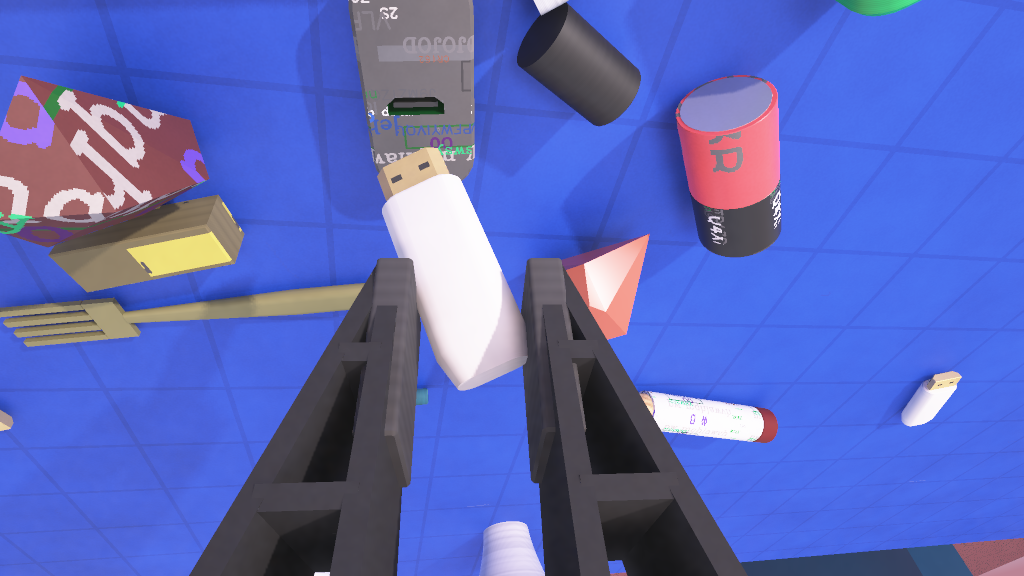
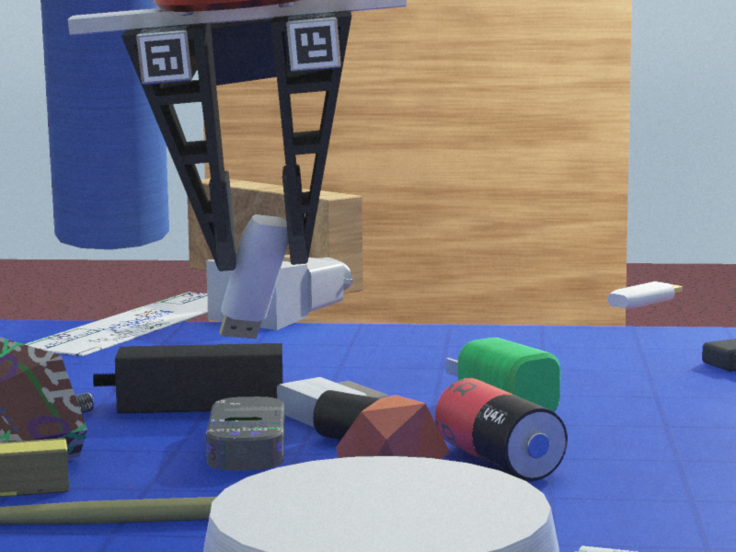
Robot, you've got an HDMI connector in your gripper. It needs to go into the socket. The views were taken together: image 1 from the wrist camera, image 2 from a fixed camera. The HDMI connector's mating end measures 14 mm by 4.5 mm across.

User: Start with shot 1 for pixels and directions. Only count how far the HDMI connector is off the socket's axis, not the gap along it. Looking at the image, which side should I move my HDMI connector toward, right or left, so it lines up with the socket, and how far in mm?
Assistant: Right, 2.0 mm

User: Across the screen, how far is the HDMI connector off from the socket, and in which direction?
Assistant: 2.0 mm to the left

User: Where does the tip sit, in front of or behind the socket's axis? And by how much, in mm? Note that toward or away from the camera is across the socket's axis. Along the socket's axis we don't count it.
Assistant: 3.8 mm in front

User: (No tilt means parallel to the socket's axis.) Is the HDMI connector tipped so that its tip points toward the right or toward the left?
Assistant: Its tip points toward the left.

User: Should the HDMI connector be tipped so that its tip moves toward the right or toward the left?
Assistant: Its tip should move toward the right.

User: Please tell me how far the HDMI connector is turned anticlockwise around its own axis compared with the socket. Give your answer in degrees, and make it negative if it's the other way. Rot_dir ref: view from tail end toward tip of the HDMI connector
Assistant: 19

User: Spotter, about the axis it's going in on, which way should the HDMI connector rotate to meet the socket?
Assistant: Clockwise

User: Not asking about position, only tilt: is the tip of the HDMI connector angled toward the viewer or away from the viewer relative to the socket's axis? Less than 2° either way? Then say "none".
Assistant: toward
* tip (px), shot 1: [407, 162]
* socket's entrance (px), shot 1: [415, 106]
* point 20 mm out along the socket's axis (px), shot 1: [416, 149]
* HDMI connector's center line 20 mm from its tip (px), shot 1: [439, 239]
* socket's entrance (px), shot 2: [243, 418]
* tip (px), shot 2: [237, 334]
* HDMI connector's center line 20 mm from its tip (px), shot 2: [250, 289]
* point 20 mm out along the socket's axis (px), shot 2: [242, 366]
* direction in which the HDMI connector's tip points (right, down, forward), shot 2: [-0.28, 0.85, 0.45]
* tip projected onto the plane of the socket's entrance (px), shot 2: [239, 416]
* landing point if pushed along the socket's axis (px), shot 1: [407, 91]

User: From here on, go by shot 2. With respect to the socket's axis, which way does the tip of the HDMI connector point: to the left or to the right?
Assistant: left

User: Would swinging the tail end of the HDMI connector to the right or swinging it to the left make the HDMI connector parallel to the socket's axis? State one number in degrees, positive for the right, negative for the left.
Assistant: -15
